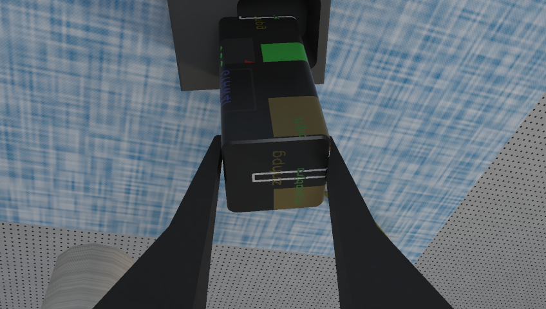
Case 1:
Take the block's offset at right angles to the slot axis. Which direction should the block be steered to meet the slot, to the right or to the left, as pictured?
It should be steered to the right.
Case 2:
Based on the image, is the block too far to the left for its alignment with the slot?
Yes
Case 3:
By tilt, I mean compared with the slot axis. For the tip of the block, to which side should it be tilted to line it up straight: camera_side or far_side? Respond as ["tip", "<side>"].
["tip", "far_side"]
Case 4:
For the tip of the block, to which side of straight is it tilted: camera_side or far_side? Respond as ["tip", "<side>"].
["tip", "camera_side"]
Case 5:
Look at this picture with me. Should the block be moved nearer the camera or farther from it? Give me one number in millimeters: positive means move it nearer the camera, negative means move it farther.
+4.2 mm
